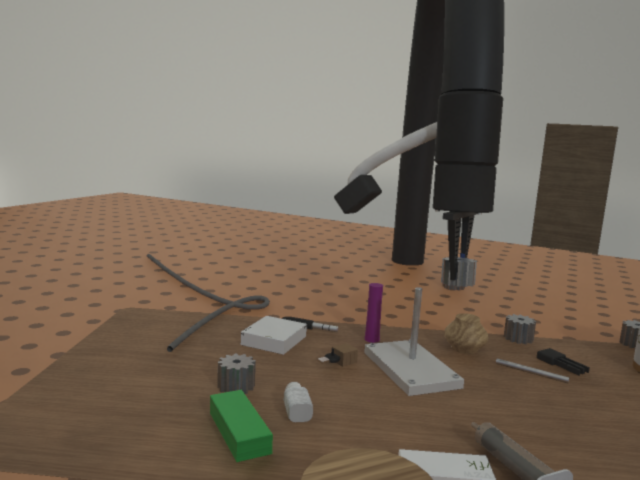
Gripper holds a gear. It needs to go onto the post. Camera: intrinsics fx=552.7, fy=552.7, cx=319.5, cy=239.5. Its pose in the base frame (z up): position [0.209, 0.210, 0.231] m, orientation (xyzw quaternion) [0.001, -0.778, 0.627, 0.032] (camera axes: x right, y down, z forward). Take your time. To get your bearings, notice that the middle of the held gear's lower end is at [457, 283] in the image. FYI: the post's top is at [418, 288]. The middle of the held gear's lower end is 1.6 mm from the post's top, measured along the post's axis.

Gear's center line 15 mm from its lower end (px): [458, 268]
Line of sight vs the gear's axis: 79 degrees
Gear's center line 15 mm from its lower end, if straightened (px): [459, 268]
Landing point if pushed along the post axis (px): [457, 285]
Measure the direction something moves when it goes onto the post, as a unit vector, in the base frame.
[0.00, 0.00, -1.00]
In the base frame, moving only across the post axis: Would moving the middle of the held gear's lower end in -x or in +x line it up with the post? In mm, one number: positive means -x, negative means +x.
-41.5
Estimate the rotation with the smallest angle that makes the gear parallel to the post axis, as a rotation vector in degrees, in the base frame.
[-5, 0, 0]
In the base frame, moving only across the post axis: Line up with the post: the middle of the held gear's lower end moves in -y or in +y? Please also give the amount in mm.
Can't tell exactly from this view: somewhere between 11.0 mm +y and 22.0 mm +y. A closer look or another angle would help.
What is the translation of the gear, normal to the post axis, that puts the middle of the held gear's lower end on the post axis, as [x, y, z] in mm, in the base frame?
[41.5, 15.3, 0.0]
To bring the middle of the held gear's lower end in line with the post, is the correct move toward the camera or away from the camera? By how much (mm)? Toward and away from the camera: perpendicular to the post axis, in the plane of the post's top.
Unclear from this view: somewhere between 34.0 mm toward and 19.0 mm toward. A closer look or another angle would help.
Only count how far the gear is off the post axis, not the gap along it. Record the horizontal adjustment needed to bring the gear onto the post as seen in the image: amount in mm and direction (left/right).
35.9 mm left
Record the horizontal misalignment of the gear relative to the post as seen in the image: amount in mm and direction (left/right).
35.9 mm right
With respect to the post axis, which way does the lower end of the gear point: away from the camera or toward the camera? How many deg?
5 degrees toward
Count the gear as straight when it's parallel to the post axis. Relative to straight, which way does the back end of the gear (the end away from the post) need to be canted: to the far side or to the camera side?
Camera side
